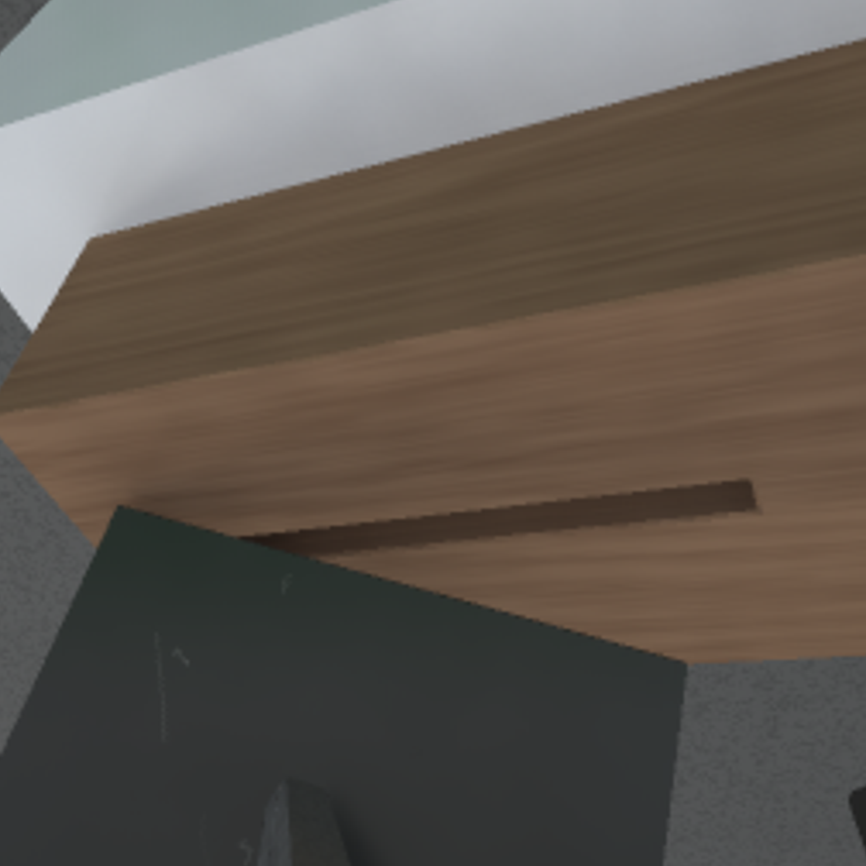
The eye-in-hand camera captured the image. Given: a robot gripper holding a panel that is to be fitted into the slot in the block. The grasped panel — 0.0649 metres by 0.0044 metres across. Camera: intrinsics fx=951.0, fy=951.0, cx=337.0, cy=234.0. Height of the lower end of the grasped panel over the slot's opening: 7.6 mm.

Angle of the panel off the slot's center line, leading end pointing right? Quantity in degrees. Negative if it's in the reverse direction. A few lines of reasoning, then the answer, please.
Leading end at (374, 580)
10 mm back along its center line: (345, 674)
If it were straight, that would be at (361, 668)
The difference has a component of 16.1 px left
At about 9.76 px/mm, that's 16.1 / 9.76 = 1.6 mm
Its back end leans asin(1.6 / 10) = 9° that way, so its leading end points right
Answer: +9

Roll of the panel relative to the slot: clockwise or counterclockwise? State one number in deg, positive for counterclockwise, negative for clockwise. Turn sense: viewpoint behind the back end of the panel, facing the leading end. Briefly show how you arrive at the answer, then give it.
Across its leading end, its midline runs from (125, 510) to (686, 667)
Matched to the slot, that would run from (154, 534) to (681, 644)
So it's rolled about 14° clockwise
Answer: -14

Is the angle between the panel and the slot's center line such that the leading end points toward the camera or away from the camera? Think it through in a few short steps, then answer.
If it were straight, the panel would be seen about 58° from end-on
It's seen about 76° from end-on
Its back end leans 76 - 58 = 18° away from the camera, so its leading end points toward the camera
Answer: toward

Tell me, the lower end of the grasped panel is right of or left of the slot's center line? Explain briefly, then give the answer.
Leading end at (374, 580), slot at (449, 529)
Gap along the axis ≈ 7.6 mm
Pushed straight in, it lands at (382, 521)
Its miss has a component of 67.5 px left
Scale that way ≈ 8.75 px/mm
Offset = 67.5 / 8.75 = 7.7 mm
Answer: left

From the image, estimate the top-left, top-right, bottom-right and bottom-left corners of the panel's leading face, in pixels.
(118, 503), (688, 662), (685, 673), (132, 517)

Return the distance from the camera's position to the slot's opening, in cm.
11.5 cm

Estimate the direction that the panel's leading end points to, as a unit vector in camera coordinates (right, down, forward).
[0.32, -0.79, 0.52]
